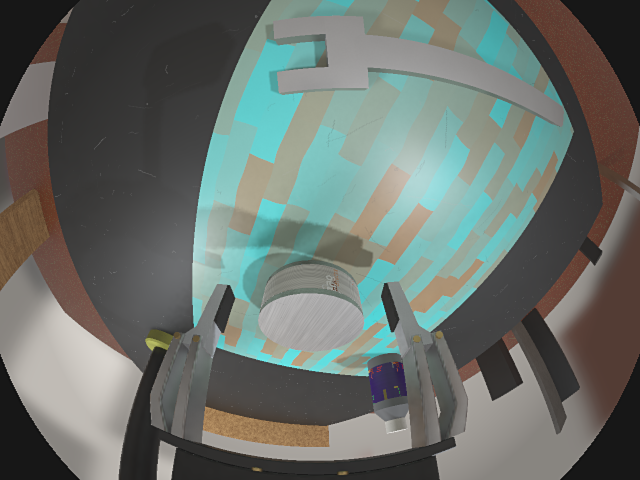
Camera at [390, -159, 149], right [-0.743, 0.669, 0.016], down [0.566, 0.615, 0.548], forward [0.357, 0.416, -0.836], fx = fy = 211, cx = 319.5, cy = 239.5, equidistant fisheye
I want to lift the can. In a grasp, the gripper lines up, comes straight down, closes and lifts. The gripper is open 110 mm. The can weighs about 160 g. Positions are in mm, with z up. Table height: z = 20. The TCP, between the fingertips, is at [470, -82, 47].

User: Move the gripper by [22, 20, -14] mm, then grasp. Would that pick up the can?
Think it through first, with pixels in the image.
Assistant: Open fingertips: [243, 302] and [368, 301]
Their height above the table: 13 mm
Way in: clear.
The fingers overlap it by 22 mm from their tips.
Width at the pads: 84 mm
Once gripped, the pads press on it head-on.
Weight: about 160 g
Center of mass: [311, 311], 5 mm horizontally from the middle of where it's gripped
The pads can hold that.
Answer: Yes.

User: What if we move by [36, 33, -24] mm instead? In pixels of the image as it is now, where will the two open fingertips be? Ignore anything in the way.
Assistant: [248, 306] and [362, 305]

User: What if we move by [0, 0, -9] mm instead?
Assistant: [236, 282] and [379, 280]

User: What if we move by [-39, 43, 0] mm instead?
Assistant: [309, 298] and [444, 288]

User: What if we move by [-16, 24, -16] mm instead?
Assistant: [273, 284] and [408, 279]

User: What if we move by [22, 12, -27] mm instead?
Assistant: [240, 287] and [361, 286]
